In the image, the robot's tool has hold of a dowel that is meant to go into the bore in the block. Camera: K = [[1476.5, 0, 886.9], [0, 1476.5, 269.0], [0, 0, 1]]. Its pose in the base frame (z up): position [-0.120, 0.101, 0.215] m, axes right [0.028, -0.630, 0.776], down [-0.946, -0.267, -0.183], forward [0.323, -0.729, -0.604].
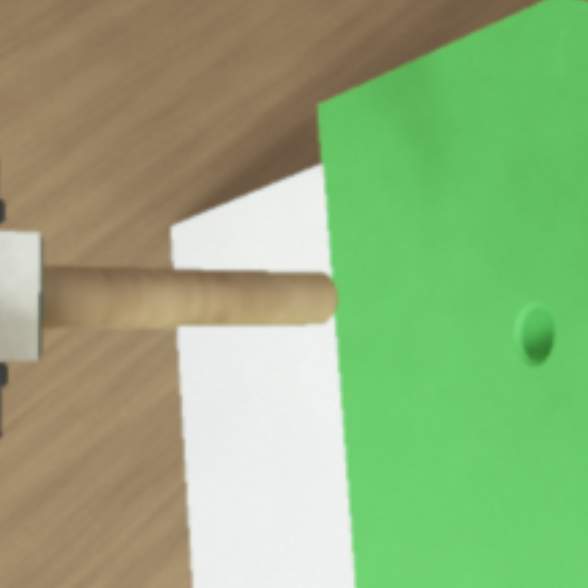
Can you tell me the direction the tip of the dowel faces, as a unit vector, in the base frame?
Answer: [0.25, -0.97, 0.00]
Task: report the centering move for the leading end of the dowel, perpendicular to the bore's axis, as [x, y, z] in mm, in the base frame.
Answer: [-3.5, -0.9, 2.6]
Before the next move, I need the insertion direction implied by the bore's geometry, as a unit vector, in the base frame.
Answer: [0.24, -0.97, 0.00]
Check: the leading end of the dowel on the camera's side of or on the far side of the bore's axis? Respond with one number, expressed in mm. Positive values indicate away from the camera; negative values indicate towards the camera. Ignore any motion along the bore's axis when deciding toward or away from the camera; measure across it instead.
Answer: 3
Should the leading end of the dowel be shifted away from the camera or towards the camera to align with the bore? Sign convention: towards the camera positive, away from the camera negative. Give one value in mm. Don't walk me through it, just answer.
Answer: 3
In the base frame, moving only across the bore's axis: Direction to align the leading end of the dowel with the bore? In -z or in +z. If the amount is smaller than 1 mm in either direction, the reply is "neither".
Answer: +z
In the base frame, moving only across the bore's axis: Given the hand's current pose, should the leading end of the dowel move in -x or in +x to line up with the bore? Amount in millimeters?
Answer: -x, 4 mm
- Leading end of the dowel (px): [328, 298]
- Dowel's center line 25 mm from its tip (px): [11, 296]
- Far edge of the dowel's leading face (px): [318, 298]
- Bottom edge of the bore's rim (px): [533, 361]
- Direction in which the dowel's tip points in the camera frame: [0.61, 0.02, 0.79]
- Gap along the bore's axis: 19 mm
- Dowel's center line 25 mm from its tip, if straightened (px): [10, 293]
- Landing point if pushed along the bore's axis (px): [513, 301]
